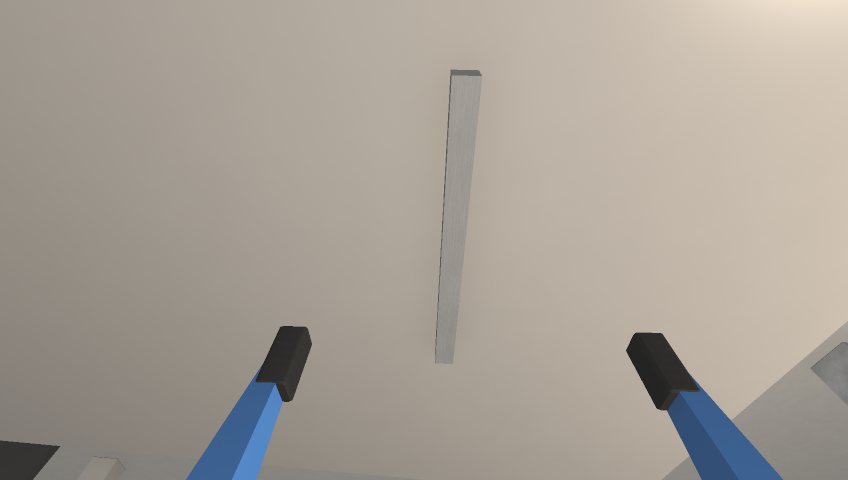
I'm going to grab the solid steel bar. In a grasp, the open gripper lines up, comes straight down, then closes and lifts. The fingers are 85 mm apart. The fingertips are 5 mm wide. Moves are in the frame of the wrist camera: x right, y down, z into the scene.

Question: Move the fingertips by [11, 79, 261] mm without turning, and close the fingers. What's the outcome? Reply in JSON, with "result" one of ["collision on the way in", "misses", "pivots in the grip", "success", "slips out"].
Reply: {"result": "pivots in the grip"}

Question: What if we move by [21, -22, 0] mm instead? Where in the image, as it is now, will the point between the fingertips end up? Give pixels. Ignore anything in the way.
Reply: [545, 258]

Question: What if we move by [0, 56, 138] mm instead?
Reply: [442, 366]

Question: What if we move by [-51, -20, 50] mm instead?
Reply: [328, 256]

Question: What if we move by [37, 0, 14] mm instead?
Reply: [582, 326]
